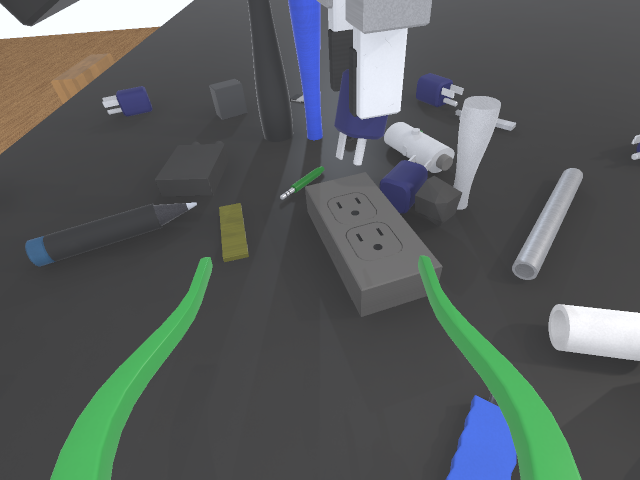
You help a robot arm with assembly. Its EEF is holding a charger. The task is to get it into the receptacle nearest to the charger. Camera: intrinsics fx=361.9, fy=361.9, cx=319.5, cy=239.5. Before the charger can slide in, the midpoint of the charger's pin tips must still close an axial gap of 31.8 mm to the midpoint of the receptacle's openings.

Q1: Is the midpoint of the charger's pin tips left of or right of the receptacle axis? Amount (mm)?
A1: Right, 0.7 mm

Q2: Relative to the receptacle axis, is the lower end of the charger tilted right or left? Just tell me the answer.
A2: Left

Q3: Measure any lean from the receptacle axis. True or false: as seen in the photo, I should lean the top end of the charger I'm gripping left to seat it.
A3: True

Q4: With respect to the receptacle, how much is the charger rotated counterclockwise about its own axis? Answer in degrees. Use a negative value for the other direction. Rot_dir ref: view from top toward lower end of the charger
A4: 3

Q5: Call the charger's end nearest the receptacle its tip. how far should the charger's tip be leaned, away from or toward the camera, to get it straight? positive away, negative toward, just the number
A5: +16°

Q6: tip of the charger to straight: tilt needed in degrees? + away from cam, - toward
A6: +16°

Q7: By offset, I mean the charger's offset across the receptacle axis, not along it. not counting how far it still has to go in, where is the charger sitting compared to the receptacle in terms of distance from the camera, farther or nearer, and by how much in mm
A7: farther, 1.8 mm

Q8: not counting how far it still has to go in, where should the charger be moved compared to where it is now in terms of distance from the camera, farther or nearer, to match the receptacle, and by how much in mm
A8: nearer, 1.8 mm

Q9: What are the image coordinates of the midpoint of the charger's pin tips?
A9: [352, 161]

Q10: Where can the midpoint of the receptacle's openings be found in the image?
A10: [351, 207]

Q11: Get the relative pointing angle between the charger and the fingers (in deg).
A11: 20 degrees

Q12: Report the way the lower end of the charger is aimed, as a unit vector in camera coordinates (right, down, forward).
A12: [-0.15, 0.88, 0.45]

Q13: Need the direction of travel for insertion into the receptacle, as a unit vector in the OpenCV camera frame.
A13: [0.06, 0.73, 0.68]

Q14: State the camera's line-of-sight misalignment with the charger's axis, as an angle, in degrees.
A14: 76 degrees

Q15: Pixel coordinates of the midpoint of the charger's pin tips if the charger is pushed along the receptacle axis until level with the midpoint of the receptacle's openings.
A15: [352, 205]
